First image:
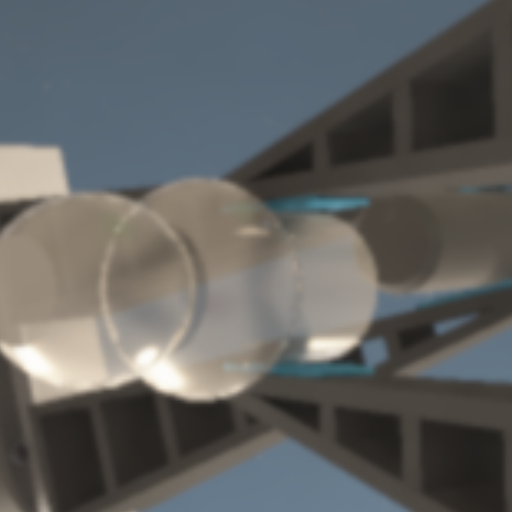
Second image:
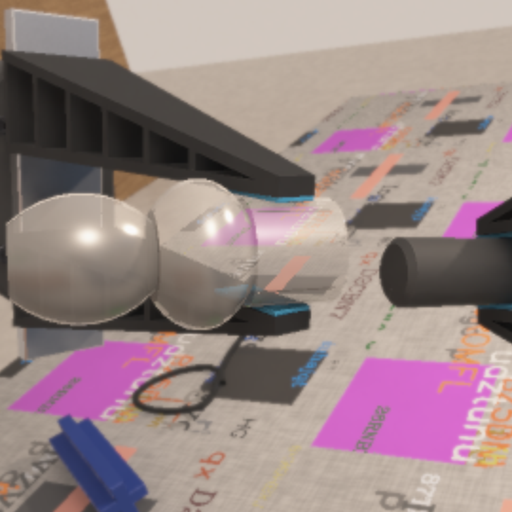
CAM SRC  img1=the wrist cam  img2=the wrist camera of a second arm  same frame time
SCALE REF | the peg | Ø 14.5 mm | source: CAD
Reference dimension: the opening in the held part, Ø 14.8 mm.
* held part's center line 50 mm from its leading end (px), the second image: (32, 260)
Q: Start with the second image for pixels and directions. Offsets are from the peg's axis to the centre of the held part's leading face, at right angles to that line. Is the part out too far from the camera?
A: No
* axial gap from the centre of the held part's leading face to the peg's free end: 15.4 mm
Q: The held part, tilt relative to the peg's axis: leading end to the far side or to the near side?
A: near side
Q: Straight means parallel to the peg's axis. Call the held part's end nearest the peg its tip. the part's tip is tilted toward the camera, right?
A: yes
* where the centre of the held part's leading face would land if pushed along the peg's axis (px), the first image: (380, 280)
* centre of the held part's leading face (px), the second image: (329, 249)
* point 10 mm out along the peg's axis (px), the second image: (348, 273)
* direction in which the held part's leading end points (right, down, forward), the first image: [0.72, 0.01, 0.69]
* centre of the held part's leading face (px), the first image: (314, 286)
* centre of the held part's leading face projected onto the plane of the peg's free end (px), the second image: (400, 249)
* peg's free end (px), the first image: (390, 243)
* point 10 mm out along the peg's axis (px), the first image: (348, 246)
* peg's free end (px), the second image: (393, 272)
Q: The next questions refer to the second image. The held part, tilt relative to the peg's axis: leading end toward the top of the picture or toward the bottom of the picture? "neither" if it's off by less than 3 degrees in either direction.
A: neither
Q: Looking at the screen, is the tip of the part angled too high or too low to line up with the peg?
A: Too high
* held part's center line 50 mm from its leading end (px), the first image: (40, 290)
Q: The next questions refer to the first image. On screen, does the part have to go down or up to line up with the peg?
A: Up
